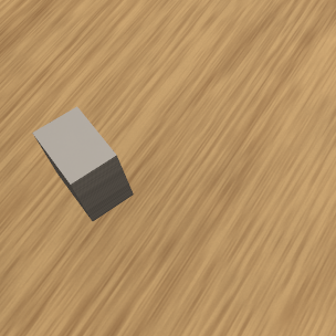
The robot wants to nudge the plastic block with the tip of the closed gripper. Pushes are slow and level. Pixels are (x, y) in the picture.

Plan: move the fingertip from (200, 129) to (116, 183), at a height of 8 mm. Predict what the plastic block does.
It slides, and turns clockwise by about 25° (seen from above).
